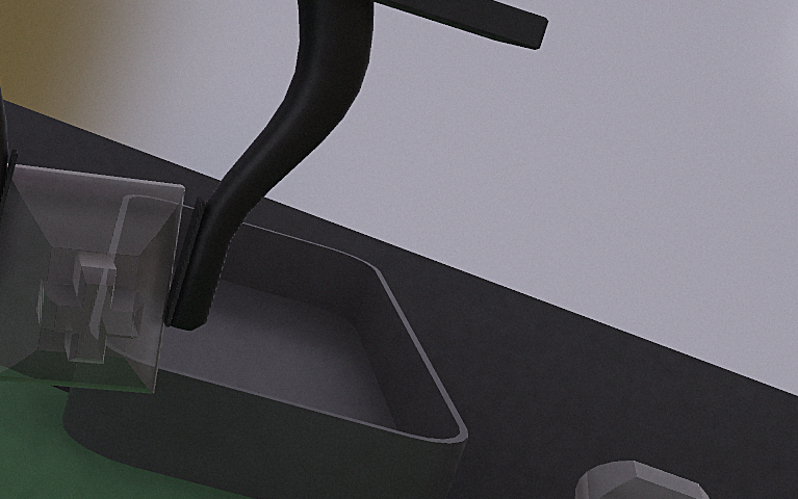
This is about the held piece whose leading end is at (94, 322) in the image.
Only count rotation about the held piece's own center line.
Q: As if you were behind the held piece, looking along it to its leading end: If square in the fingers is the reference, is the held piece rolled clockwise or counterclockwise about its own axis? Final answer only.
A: Clockwise

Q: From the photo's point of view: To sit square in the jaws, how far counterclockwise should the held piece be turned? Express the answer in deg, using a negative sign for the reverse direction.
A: -8

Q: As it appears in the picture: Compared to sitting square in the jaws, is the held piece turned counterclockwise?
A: Yes
